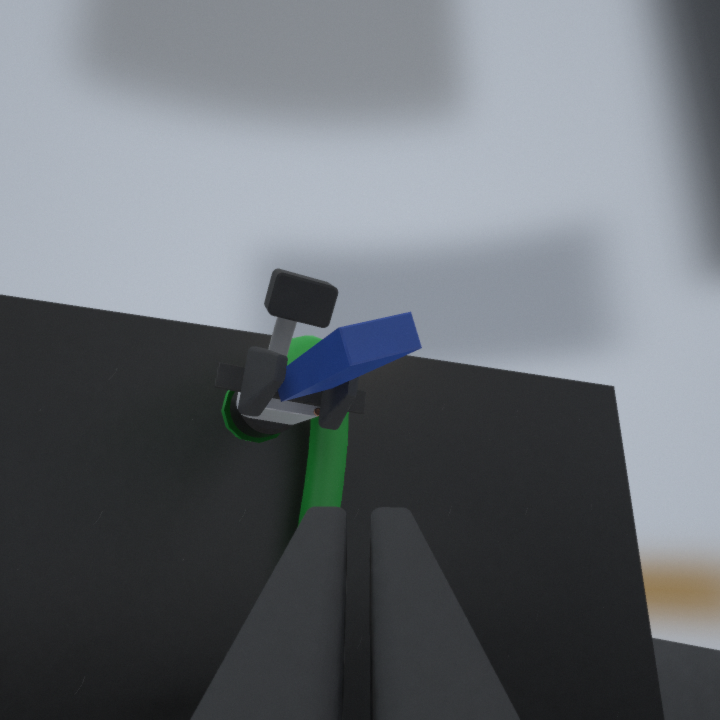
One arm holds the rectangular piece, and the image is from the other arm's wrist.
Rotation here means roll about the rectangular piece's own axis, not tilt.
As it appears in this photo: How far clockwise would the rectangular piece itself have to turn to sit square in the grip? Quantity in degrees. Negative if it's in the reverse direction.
25
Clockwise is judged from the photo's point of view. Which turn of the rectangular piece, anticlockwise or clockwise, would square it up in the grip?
Clockwise
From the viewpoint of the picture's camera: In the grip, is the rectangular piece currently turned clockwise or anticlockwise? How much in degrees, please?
Anticlockwise, 25°
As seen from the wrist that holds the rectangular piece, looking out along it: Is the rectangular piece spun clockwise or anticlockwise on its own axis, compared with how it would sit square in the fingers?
Clockwise
